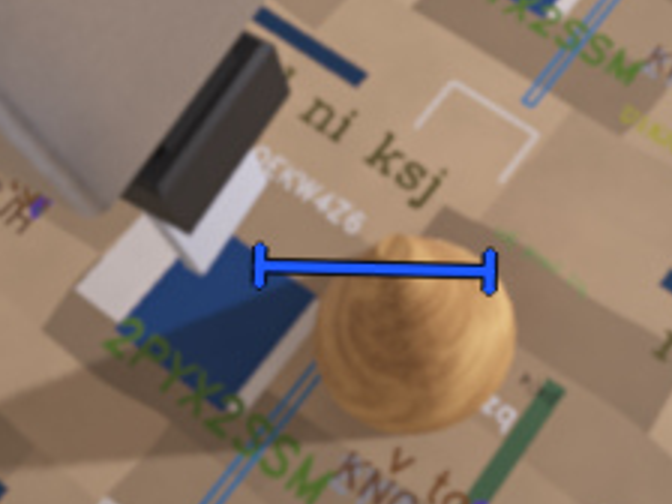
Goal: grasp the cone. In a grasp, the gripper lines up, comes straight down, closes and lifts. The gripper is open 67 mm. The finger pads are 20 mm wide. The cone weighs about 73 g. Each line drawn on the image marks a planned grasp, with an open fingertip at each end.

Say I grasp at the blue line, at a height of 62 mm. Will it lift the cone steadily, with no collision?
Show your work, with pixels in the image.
Open fingertips: (259, 265) and (489, 271)
Way in: clear.
The fingers overlap it by 21 mm from their tips.
Width at the pads: 23 mm
Once gripped, the pads press on it about 20° from head-on.
Weight: about 73 g
Center of mass: (409, 312), 1 mm horizontally from the middle of where it's gripped
The pads can hold that.
Answer: Yes.
